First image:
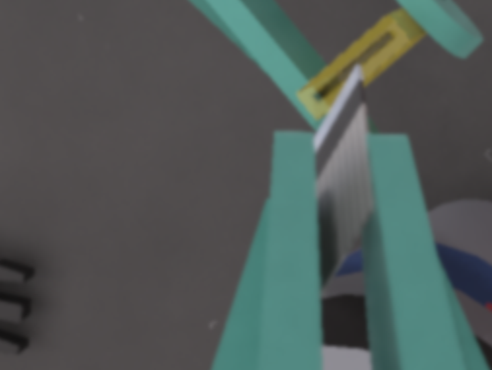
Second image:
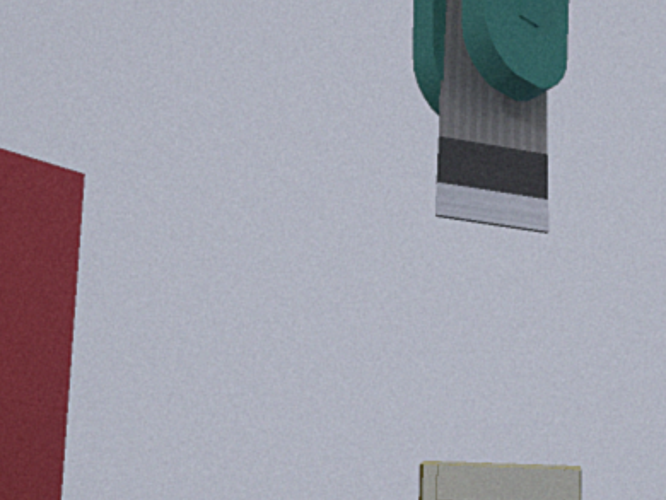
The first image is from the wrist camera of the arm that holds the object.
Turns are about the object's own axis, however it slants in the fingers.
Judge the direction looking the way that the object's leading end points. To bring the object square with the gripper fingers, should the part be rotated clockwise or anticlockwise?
Anticlockwise
